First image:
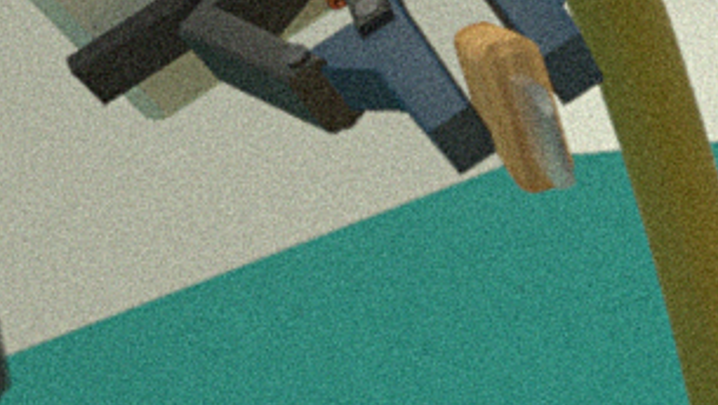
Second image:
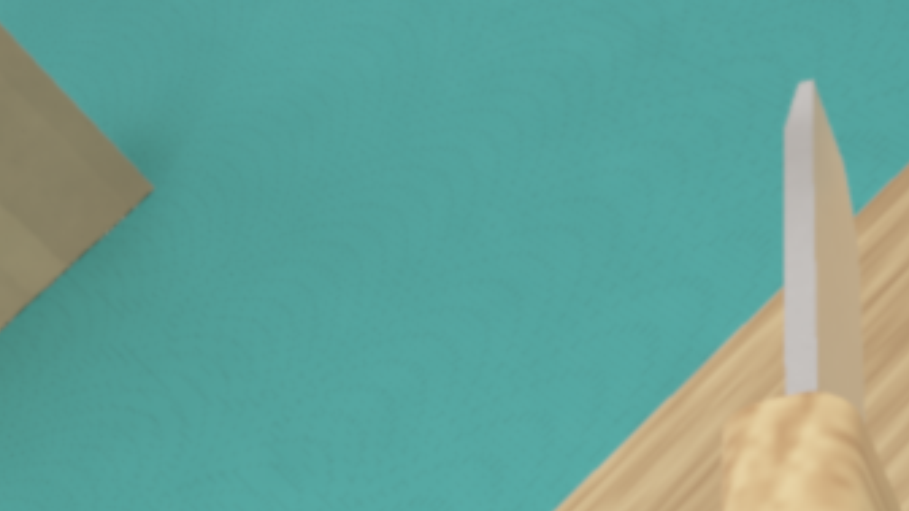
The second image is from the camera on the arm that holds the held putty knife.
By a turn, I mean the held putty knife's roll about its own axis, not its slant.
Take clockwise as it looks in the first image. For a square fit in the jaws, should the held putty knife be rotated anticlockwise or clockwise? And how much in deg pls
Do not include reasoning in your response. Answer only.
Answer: Anticlockwise, 16.3 deg

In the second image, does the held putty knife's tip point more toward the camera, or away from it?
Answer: Away
